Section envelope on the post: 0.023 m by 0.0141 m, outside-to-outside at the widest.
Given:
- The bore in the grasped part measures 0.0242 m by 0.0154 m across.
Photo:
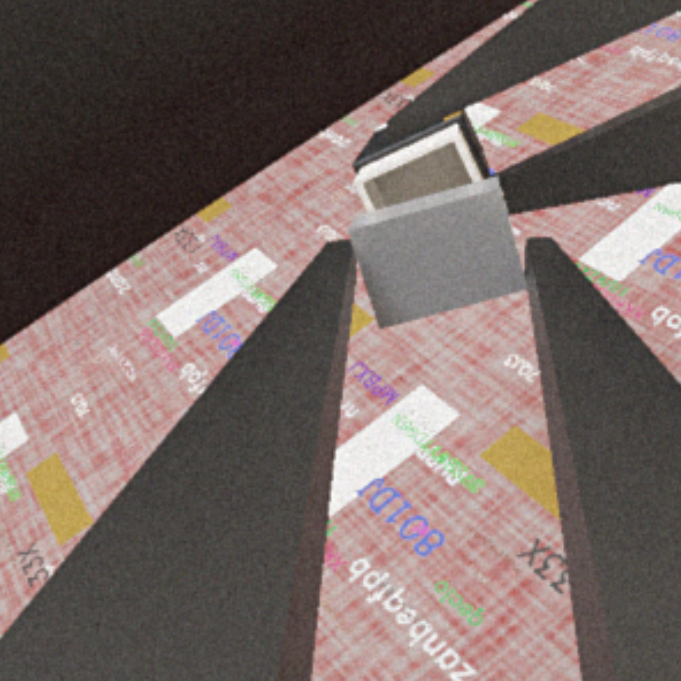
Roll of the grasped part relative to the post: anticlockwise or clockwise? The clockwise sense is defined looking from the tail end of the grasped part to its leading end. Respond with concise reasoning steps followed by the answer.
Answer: Across its leading end, its midline runs from [371, 262] to [511, 223]
Matched to the post, that would run from [375, 272] to [507, 213]
So it's rolled about 9° clockwise
Final answer: clockwise

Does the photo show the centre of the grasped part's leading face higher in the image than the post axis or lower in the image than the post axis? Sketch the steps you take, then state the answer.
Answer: Leading end at [440, 243], post at [420, 189]
Gap along the axis ≈ 8.1 mm
Pushed straight on, it lands at [440, 234]
Its miss has a component of 44.3 px toward the bottom of the picture
Scale that way ≈ 4.92 px/mm
Offset = 44.3 / 4.92 = 9.0 mm
Final answer: lower

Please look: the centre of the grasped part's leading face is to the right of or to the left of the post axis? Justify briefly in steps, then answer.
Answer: Leading end at [440, 243], post at [420, 189]
Gap along the axis ≈ 8.1 mm
Pushed straight on, it lands at [440, 234]
Its miss has a component of 20.0 px to the right
Scale that way ≈ 5.01 px/mm
Offset = 20.0 / 5.01 = 4.0 mm
Final answer: right

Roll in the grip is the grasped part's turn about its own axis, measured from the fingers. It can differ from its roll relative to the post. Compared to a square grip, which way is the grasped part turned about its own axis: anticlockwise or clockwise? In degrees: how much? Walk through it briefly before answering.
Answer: Across its leading end, its midline runs from [371, 262] to [511, 223]
Square in the fingers, that would run from [367, 243] to [513, 242]
So it's rolled about 16° anticlockwise
Final answer: anticlockwise, 16°
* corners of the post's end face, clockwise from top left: [353, 182], [458, 133], [488, 197], [384, 245]
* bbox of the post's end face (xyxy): [353, 133, 488, 245]
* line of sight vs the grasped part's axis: 13°
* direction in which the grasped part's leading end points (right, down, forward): [0.03, -0.13, 0.99]
